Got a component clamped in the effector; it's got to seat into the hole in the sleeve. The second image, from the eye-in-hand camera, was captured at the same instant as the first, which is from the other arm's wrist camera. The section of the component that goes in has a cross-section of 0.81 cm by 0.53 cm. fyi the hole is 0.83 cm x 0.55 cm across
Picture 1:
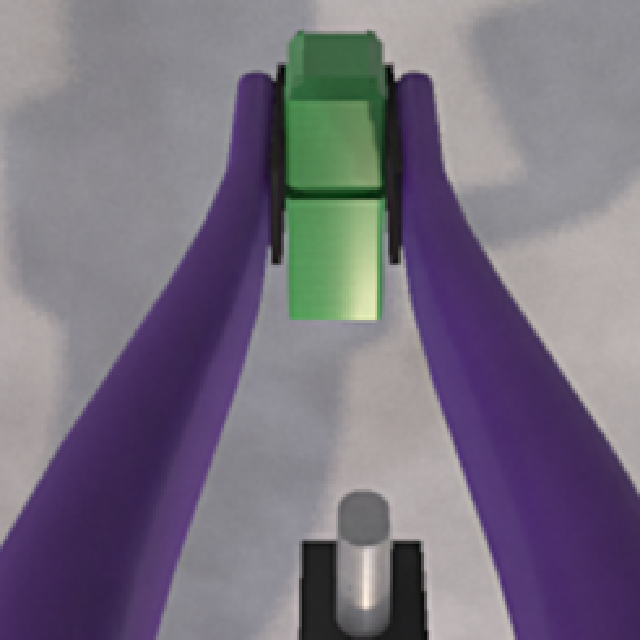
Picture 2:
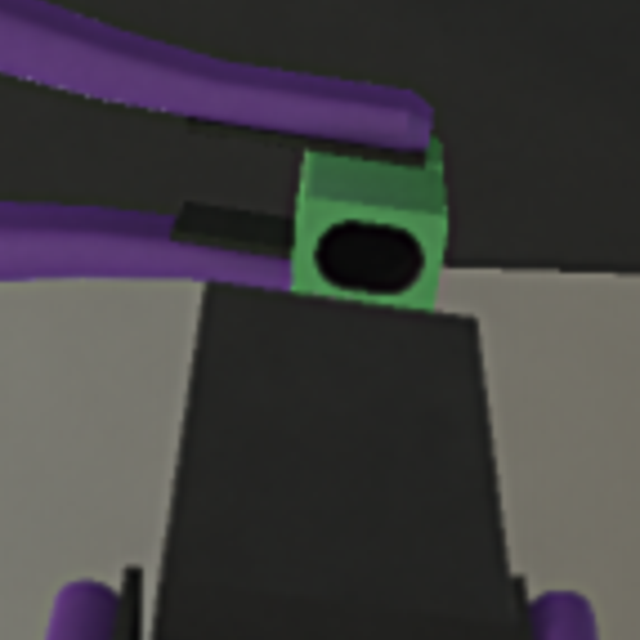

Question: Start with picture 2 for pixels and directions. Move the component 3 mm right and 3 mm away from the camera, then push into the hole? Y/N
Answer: Yes. It's already straight, so go ahead.
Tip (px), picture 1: (363, 517)
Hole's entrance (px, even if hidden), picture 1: (335, 282)
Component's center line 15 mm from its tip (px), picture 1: (362, 629)
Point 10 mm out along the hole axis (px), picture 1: (335, 368)
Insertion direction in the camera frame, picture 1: [0.00, -0.90, -0.43]
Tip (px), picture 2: (329, 329)
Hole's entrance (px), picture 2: (369, 258)
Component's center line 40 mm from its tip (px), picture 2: (324, 570)
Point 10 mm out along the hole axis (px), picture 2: (370, 300)
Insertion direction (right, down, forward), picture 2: [0.01, -0.37, 0.93]
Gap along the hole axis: 26 mm
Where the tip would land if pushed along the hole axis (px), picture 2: (331, 219)
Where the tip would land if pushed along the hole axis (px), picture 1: (366, 304)

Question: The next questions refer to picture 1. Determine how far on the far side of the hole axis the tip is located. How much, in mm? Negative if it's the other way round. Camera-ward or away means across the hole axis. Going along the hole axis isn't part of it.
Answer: -3

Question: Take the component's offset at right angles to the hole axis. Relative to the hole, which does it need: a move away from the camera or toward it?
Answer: away

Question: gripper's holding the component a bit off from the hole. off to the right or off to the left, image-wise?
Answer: to the right
